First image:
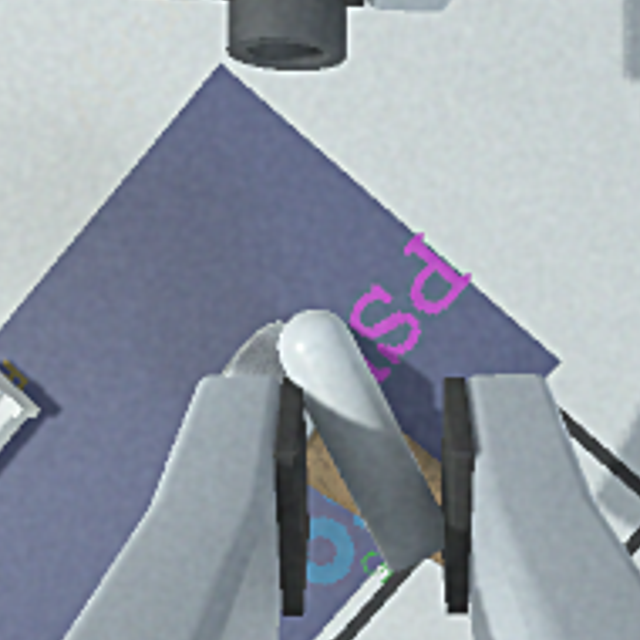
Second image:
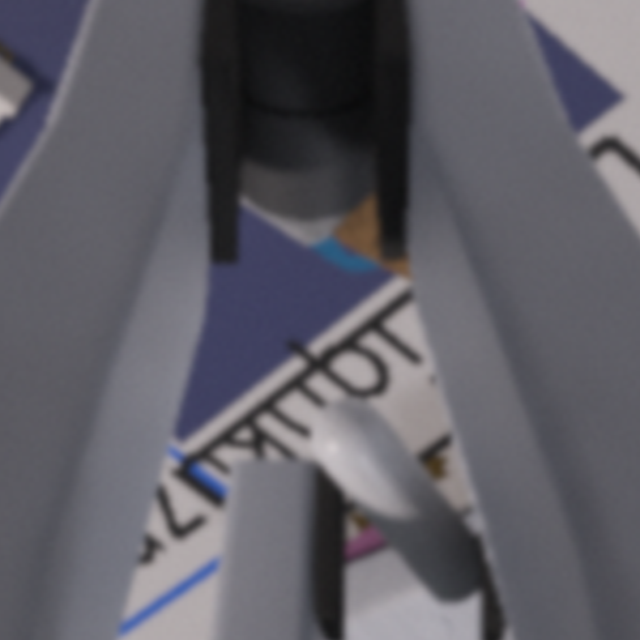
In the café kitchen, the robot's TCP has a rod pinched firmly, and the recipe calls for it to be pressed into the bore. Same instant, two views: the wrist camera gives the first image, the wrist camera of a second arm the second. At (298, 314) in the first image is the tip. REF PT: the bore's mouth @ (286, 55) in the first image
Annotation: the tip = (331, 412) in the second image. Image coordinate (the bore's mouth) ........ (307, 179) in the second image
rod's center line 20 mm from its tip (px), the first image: (379, 470)
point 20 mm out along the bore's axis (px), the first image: (281, 229)
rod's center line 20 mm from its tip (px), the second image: (416, 519)
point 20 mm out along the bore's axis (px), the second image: (309, 332)
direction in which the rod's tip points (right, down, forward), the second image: [-0.49, -0.71, -0.51]
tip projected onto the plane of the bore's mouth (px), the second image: (330, 190)
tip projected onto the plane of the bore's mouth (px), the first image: (306, 51)
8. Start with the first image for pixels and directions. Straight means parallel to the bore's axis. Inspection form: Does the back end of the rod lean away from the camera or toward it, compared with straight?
The back end leans 2.2° away from the camera.
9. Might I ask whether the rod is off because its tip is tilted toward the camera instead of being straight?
Yes
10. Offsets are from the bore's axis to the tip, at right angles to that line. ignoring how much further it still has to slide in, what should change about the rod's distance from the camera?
make it farther
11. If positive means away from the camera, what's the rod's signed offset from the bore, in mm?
-2.0 mm
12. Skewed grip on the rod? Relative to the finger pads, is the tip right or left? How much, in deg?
26.8° left
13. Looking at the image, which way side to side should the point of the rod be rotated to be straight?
Right
